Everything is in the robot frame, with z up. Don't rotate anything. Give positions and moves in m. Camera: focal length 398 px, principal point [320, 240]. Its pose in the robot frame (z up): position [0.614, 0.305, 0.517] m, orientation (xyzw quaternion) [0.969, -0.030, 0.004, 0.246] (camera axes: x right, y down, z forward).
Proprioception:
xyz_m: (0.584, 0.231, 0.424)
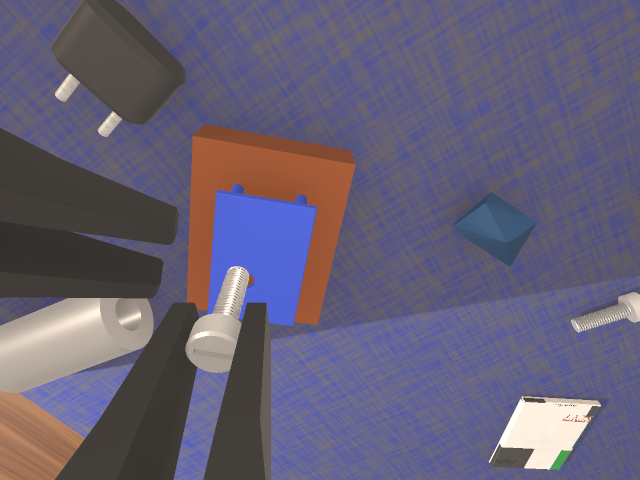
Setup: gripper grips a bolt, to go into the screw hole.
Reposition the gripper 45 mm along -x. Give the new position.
(0.539, 0.231, 0.424)
